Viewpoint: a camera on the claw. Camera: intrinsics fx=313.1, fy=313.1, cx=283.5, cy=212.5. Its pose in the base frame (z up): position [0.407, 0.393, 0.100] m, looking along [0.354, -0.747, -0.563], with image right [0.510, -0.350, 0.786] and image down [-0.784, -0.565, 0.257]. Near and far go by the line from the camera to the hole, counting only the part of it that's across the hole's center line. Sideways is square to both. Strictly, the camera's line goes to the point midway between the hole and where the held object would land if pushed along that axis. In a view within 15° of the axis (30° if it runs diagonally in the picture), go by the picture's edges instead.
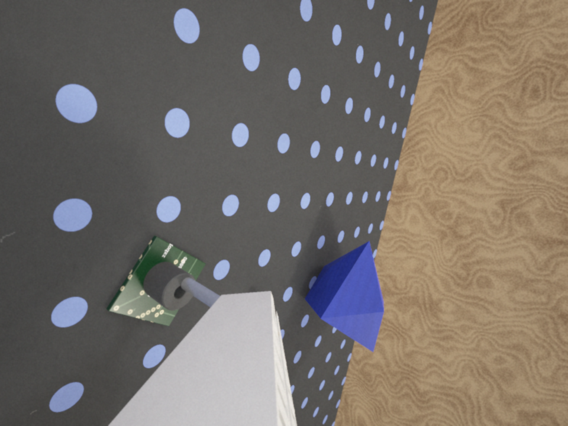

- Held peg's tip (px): [186, 283]
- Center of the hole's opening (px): [180, 292]
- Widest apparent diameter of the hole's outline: 15 px
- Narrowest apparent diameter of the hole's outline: 9 px
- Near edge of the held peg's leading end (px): [182, 280]
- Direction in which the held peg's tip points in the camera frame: [-0.78, -0.26, 0.56]
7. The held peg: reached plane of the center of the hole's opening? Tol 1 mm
Yes
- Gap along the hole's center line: 0.0 cm
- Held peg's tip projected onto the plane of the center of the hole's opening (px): [186, 283]
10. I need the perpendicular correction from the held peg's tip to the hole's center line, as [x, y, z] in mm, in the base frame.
[-3.6, -0.2, 0.0]
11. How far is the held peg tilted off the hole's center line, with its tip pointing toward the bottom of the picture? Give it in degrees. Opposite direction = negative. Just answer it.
-0.1
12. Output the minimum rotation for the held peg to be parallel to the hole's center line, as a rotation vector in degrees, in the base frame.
[0, 0, 0]
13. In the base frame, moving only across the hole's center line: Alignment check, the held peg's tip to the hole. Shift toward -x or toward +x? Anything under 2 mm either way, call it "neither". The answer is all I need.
-x
